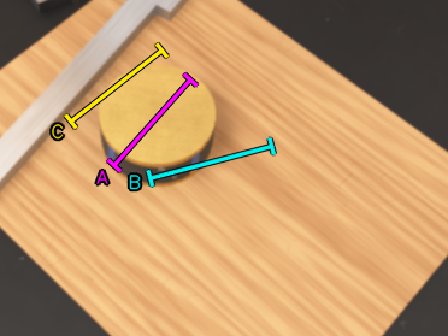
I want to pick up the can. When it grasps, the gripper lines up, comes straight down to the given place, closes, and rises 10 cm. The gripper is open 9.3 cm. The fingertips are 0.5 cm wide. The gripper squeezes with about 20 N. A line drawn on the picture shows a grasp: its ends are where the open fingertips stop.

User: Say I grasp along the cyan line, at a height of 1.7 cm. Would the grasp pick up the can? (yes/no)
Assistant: no
